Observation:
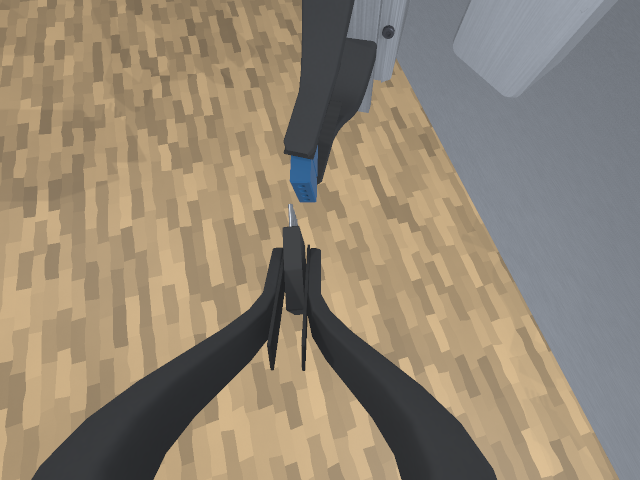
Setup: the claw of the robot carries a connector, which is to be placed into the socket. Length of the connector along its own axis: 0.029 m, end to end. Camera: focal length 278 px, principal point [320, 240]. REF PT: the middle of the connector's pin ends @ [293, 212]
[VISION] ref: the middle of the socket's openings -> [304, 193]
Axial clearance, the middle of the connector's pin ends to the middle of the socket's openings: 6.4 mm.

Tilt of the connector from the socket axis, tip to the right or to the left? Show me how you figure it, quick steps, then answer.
Tip at [293, 212]
20 mm back along its center line: [297, 279]
If it were straight, that would be at [290, 280]
The difference has a component of 7.0 px to the right
At about 3.62 px/mm, that's 7.0 / 3.62 = 1.9 mm
Its tail end leans asin(1.9 / 20) = 5° that way, so its tip points to the left
Final answer: left
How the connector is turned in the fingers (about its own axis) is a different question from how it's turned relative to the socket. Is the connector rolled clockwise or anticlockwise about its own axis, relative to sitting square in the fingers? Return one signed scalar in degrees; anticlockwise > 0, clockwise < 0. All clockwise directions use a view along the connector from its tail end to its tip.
4
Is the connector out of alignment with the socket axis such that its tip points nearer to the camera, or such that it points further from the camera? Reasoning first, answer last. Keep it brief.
If it were straight, the connector would be seen about 72° from end-on
It's seen about 65° from end-on
Its tail end leans 72 - 65 = 7° nearer to the camera, so its tip points further from the camera
Final answer: further
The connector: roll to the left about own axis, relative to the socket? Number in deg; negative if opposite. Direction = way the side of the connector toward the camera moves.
-3
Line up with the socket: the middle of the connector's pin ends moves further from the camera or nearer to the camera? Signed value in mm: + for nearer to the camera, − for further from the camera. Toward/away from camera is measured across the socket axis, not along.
-0.5
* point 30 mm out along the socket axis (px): [300, 293]
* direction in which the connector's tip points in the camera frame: [-0.09, -0.94, 0.33]
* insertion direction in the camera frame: [0.02, -0.98, 0.22]
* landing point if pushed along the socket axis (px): [293, 192]
